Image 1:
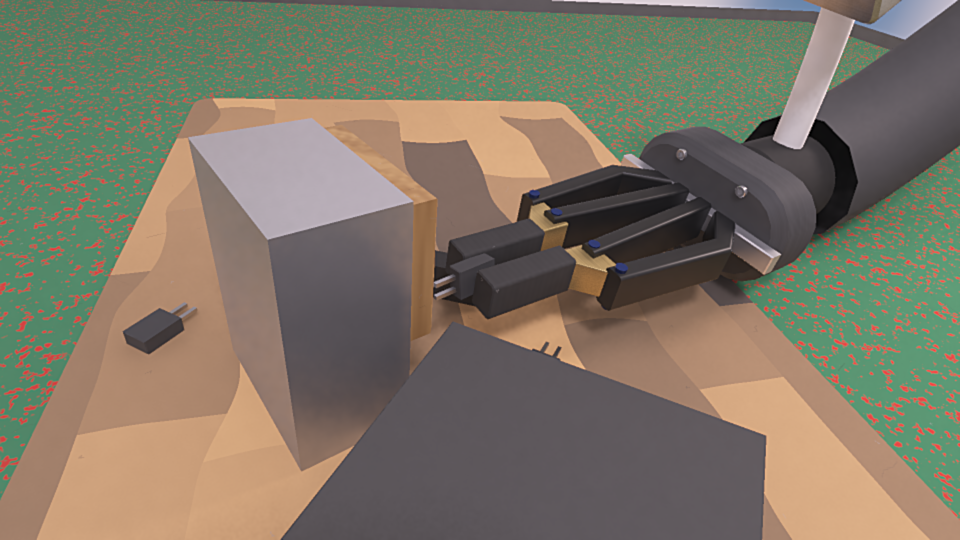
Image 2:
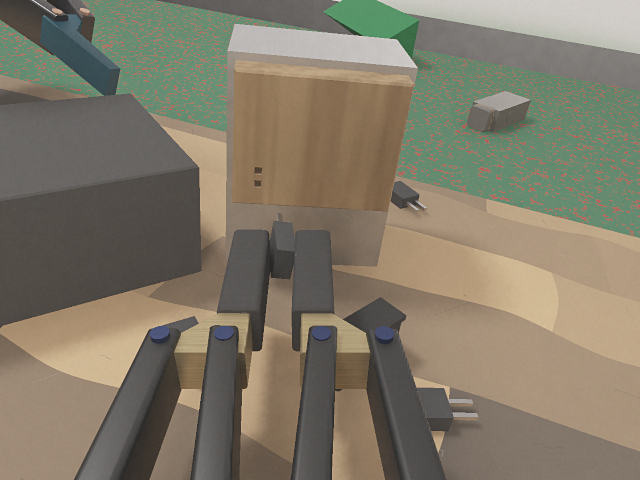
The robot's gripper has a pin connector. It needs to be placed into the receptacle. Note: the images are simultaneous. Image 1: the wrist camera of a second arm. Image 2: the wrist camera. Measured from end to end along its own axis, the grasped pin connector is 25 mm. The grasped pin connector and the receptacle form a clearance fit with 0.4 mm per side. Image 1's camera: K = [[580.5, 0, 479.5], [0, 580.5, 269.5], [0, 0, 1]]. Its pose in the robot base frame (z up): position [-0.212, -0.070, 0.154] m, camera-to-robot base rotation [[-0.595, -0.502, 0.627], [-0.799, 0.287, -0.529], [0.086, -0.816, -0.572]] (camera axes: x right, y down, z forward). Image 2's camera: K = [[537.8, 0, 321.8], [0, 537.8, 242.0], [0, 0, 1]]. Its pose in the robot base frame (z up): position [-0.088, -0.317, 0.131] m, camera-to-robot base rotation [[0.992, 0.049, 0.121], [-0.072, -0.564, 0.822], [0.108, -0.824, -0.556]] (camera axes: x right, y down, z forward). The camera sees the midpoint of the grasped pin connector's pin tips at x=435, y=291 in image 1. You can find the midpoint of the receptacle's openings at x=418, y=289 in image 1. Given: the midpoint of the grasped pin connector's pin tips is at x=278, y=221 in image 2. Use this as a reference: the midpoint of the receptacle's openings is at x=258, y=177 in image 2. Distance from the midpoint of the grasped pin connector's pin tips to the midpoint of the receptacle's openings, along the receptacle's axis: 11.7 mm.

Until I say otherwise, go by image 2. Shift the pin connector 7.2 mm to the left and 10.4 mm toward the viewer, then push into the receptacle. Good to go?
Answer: Not yet. Swing the pin connector's back end 4° to the left, pivoting on its tip. Roll it 6° anticlockwise, as seen from its back end. Then make that move, and slide it straight in.
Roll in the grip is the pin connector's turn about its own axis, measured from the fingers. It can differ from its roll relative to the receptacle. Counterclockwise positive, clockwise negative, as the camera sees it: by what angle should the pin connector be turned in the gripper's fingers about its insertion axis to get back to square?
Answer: 12°
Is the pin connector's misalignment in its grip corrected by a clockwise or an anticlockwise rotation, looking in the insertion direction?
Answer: Anticlockwise
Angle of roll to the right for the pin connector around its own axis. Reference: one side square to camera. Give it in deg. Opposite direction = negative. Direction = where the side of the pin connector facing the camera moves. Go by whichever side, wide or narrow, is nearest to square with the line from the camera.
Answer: 16
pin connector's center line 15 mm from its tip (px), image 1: x=468, y=277
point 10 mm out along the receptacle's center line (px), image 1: x=444, y=280
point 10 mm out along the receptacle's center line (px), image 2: x=257, y=191
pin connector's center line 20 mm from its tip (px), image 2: x=282, y=255
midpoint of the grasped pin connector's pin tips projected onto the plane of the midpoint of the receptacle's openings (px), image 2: x=277, y=204
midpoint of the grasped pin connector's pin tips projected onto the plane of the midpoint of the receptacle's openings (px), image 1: x=405, y=302
